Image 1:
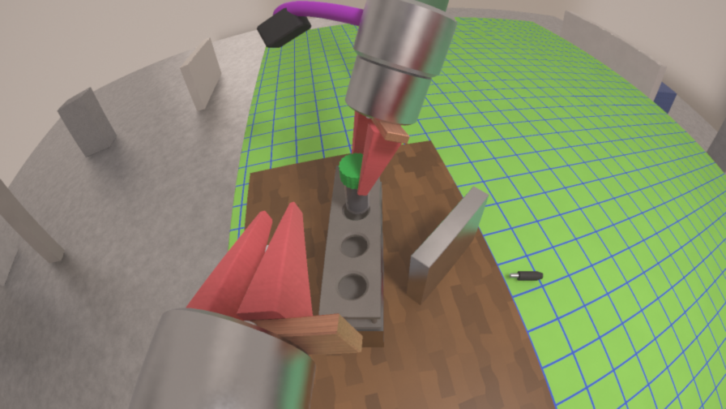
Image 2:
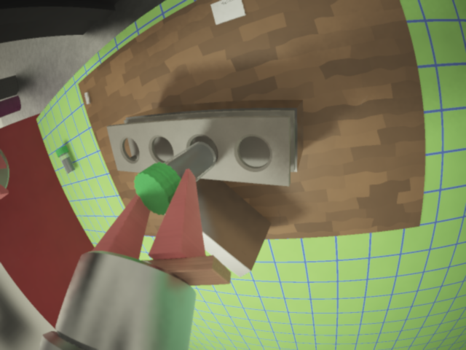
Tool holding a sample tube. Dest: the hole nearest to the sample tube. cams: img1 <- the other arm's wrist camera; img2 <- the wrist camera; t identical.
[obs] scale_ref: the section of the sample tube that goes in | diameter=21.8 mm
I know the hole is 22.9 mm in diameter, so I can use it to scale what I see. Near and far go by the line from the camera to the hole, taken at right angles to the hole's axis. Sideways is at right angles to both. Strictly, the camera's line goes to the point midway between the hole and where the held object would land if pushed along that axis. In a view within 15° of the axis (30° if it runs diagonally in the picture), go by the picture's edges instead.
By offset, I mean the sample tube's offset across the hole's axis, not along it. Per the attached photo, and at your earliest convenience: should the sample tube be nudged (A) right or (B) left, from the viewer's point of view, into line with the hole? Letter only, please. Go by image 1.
B
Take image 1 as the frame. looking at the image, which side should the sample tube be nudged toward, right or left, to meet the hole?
left
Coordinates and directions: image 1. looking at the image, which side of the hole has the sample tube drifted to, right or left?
right
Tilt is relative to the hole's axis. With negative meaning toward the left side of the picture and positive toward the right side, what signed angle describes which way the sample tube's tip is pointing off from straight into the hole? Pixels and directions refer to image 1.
-3°
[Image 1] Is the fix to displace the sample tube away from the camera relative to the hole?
No
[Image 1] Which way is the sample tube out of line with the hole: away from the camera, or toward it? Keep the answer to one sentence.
It is out of line away from the camera.
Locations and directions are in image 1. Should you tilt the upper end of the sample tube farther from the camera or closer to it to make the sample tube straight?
farther
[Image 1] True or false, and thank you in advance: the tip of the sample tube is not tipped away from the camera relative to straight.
False
